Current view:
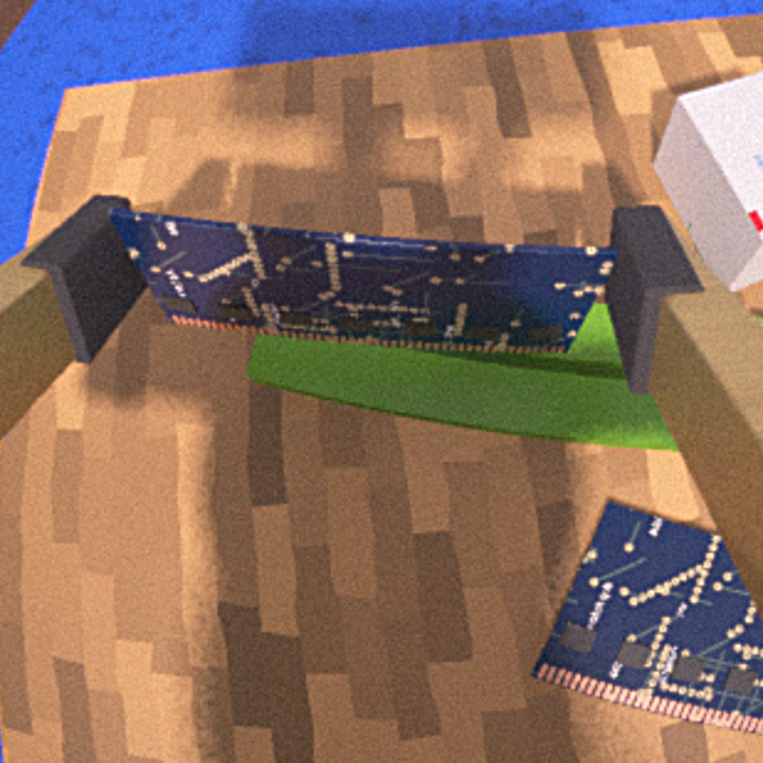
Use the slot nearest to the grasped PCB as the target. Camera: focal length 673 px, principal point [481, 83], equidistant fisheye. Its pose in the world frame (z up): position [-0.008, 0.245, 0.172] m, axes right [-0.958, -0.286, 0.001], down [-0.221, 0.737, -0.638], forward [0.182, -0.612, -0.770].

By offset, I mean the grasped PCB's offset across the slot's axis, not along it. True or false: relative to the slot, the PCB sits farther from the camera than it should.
True
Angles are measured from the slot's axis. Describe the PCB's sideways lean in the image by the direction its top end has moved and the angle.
Right, 7°
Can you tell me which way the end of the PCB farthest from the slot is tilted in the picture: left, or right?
Right
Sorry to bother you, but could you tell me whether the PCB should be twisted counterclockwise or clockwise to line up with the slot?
Clockwise
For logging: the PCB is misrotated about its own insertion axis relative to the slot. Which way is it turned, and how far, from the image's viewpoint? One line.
counterclockwise 9 degrees
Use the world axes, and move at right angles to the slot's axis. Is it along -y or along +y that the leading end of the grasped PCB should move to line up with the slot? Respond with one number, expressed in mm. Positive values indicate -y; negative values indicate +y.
+8.6
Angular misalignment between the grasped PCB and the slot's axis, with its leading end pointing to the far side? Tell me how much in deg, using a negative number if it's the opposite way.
-5
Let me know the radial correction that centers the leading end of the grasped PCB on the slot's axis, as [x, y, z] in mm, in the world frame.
[-32.1, -8.6, 0.0]
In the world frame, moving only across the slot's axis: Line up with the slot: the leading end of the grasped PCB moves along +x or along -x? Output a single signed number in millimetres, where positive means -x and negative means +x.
+32.1
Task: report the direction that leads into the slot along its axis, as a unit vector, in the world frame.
[0.00, 0.00, -1.00]
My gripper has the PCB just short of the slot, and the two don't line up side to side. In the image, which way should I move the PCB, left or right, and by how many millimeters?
Right, 32.2 mm
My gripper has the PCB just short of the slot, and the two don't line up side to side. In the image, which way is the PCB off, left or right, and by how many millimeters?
Left, 32.2 mm
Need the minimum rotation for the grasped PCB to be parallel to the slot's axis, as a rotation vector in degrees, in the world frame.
[-8, 4, 0]
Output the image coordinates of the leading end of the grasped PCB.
[364, 342]
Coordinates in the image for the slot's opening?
[502, 357]
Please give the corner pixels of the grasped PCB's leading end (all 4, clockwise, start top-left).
[181, 318], [556, 347], [556, 353], [179, 323]
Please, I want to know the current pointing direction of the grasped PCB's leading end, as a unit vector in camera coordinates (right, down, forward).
[-0.11, 0.71, 0.69]
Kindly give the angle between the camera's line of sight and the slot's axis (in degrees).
16°
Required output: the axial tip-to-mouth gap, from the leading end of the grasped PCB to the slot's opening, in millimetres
7.8 mm
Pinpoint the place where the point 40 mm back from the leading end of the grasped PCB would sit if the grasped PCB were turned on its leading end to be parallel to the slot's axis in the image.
[332, 277]
